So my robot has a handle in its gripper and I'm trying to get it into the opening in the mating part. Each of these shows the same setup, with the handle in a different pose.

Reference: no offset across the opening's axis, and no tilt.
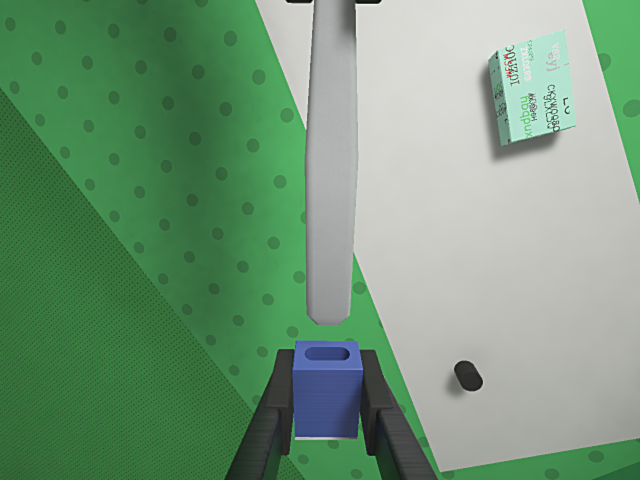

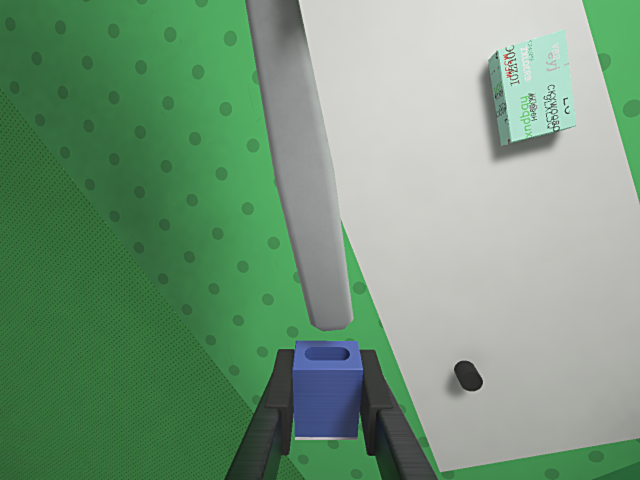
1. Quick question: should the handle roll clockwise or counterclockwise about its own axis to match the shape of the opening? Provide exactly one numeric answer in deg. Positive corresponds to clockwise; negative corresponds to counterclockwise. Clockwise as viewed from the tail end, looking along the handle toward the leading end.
-1.4
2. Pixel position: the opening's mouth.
(327, 353)
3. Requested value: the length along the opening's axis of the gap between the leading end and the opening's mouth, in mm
13

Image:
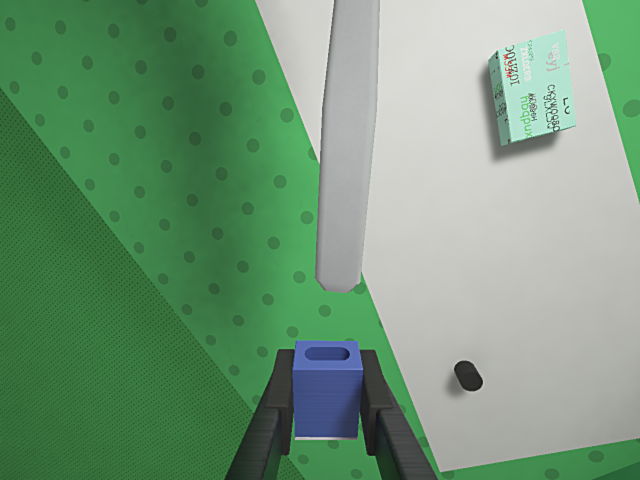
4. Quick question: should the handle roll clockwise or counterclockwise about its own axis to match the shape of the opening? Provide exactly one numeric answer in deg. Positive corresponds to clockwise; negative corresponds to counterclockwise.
-8.6
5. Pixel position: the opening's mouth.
(327, 353)
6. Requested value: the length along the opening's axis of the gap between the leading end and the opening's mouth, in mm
28

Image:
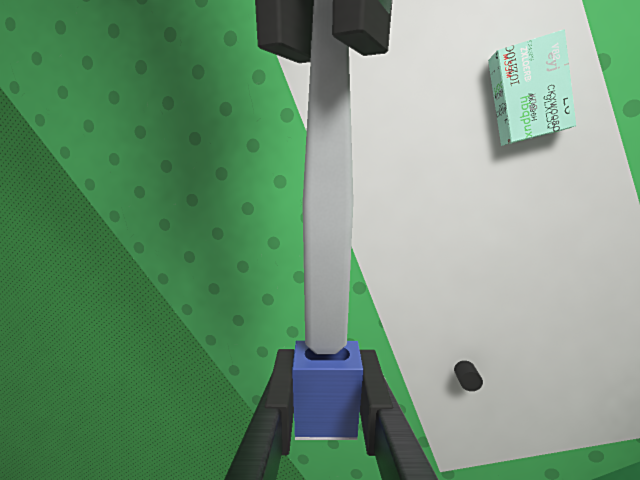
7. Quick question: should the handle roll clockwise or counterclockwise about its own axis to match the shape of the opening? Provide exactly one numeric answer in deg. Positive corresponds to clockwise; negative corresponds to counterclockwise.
0.0
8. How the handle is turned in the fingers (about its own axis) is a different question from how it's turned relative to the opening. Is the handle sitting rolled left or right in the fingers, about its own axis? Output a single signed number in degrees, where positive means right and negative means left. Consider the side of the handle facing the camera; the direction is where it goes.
28.5
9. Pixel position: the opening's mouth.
(327, 353)
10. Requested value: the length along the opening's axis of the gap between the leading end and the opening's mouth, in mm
1
